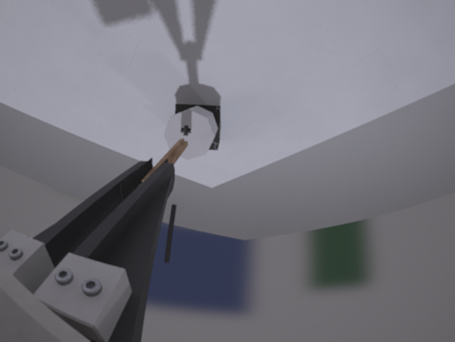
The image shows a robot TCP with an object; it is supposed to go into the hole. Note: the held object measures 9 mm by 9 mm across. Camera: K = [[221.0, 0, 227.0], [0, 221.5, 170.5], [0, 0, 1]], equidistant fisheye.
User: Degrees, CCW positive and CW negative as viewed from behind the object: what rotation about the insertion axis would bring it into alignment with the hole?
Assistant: -12°
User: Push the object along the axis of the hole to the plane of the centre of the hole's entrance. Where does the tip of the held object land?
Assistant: [185, 140]
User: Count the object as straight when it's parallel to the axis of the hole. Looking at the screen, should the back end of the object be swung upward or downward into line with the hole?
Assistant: upward
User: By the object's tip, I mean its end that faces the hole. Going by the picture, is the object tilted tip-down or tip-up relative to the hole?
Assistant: tip-up
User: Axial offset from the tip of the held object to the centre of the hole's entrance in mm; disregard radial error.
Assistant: Hard to tell at this size: probably 1 to 23 mm. A closer look would help.
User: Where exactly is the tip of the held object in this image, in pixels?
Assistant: [182, 143]
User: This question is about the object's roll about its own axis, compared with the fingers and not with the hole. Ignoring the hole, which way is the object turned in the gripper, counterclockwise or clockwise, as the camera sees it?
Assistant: It's turned counterclockwise in the gripper.
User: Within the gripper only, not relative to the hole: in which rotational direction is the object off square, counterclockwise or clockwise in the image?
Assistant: Counterclockwise
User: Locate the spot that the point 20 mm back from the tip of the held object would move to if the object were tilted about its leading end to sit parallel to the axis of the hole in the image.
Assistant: [177, 149]
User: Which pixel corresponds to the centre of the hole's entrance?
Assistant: [185, 130]
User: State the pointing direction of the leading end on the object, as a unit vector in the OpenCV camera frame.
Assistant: [0.04, -0.39, 0.92]
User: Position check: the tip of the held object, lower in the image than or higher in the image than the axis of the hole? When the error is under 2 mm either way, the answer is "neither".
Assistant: Lower
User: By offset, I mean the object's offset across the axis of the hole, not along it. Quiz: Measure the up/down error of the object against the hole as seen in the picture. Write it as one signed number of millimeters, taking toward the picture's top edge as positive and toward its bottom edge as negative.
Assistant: -10 mm
